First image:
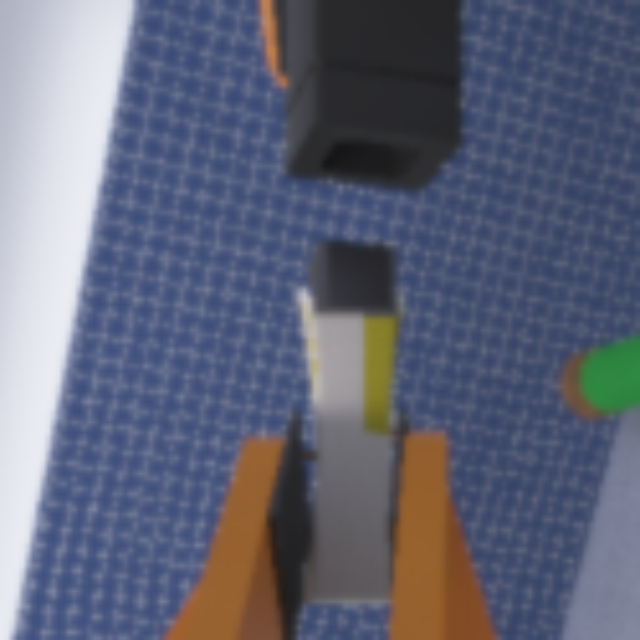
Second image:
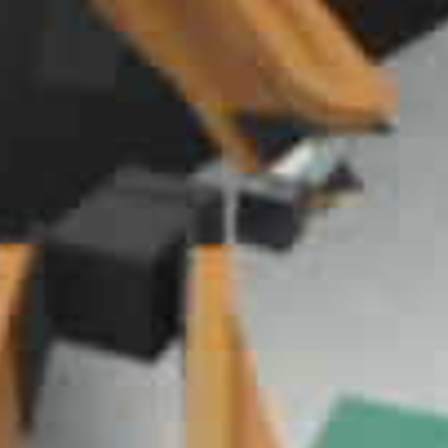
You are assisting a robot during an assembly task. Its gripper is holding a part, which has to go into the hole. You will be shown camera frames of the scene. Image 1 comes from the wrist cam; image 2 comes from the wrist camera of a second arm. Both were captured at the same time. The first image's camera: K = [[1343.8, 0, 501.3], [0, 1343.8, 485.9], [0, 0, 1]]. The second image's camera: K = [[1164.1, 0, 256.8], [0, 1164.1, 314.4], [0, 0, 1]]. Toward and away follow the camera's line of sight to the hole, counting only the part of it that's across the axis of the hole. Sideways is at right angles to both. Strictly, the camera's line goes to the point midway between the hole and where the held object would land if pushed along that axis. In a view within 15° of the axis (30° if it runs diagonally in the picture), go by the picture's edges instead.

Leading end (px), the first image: (351, 254)
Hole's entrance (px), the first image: (371, 159)
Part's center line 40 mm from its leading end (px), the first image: (353, 580)
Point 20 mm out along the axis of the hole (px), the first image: (370, 329)
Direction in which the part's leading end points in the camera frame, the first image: [-0.02, -0.99, 0.14]
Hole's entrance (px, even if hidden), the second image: (173, 227)
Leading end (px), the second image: (262, 222)
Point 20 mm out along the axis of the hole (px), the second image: (226, 173)
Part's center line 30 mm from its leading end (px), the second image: (325, 148)
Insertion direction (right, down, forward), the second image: [-0.38, 0.50, -0.77]
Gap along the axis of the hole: 7.8 mm
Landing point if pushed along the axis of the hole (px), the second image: (242, 246)
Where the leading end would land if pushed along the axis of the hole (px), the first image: (351, 192)
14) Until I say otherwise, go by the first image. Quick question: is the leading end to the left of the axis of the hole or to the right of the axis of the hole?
Left
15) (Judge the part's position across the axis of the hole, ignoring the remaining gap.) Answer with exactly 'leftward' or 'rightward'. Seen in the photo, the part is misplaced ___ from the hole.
leftward
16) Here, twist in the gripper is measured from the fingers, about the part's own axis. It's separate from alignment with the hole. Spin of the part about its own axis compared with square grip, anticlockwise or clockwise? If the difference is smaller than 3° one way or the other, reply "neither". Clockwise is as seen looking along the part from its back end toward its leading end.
Clockwise
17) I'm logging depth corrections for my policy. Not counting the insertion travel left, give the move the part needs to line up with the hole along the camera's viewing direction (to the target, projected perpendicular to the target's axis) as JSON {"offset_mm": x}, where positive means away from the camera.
{"offset_mm": -11.2}
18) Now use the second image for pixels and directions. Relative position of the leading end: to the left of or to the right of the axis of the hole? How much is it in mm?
Right, 9.5 mm
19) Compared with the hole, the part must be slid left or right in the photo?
Left
